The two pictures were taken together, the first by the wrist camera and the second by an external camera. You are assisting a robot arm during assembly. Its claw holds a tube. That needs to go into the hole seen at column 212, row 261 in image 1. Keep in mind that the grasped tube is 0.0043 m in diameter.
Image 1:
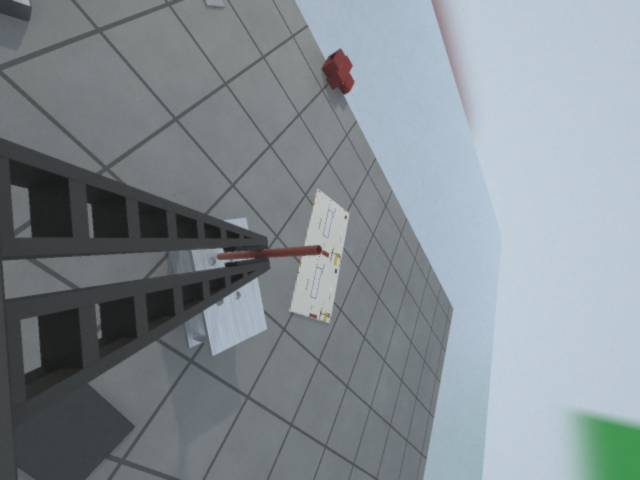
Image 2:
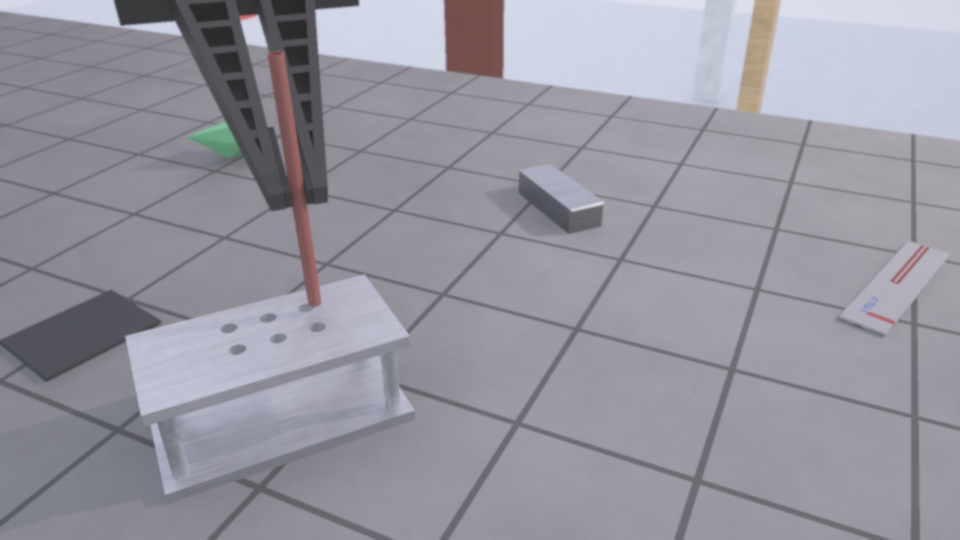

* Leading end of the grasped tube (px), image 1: (219, 256)
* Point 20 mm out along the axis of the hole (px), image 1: (229, 260)
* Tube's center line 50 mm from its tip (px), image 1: (272, 253)
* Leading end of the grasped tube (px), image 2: (314, 303)
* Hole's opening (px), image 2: (306, 307)
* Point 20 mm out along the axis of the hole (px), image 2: (298, 254)
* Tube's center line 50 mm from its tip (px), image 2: (292, 158)
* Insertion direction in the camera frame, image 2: [0.01, 0.86, 0.51]
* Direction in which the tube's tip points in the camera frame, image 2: [0.02, 0.86, 0.51]
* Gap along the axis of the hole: 3 mm
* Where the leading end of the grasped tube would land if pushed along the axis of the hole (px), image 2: (316, 312)
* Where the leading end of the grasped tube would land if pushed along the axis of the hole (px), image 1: (217, 256)

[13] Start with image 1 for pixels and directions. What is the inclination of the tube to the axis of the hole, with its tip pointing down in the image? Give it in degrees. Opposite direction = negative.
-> -1

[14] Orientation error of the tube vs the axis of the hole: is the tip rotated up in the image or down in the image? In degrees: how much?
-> Up, 1°

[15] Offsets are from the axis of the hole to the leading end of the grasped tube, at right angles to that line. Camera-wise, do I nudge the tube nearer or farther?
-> nearer

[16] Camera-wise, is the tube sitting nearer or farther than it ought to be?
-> farther

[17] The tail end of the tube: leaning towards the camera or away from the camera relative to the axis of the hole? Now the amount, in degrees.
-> 0°
